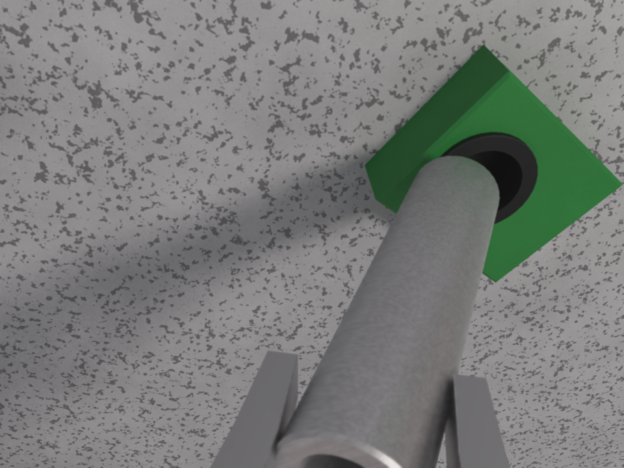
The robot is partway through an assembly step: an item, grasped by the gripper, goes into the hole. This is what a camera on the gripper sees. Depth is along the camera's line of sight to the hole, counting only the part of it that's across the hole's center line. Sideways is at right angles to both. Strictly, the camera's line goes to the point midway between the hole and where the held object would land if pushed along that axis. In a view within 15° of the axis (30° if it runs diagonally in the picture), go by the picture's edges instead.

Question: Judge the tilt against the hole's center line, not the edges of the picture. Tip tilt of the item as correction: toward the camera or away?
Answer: As correction, the tip should be tilted 18° toward the camera.

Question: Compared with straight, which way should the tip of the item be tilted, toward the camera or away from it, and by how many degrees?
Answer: Toward the camera, 18°

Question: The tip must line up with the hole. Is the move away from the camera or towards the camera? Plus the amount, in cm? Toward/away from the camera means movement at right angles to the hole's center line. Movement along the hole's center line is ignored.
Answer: away, 1.5 cm

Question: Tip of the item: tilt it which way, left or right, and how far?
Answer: 21° to the left

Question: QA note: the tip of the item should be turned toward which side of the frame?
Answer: Left

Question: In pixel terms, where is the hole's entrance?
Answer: (482, 185)

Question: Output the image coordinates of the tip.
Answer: (454, 195)

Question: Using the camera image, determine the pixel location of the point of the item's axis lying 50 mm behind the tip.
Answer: (425, 273)

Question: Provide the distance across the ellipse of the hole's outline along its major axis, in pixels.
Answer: 83 px

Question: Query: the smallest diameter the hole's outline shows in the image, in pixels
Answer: 61 px

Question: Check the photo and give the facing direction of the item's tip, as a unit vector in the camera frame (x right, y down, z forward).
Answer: [0.37, -0.52, 0.77]

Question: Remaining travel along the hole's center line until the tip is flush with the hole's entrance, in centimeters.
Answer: 1.6 cm

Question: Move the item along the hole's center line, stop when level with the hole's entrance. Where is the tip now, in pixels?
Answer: (443, 172)
